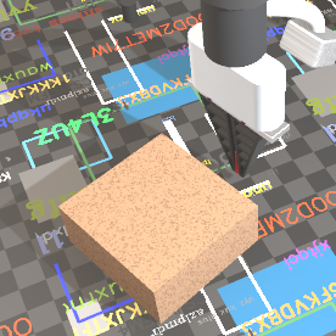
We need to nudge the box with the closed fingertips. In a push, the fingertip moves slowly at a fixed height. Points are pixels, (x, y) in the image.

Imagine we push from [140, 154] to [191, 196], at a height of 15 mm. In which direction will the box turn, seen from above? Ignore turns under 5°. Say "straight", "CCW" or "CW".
CW
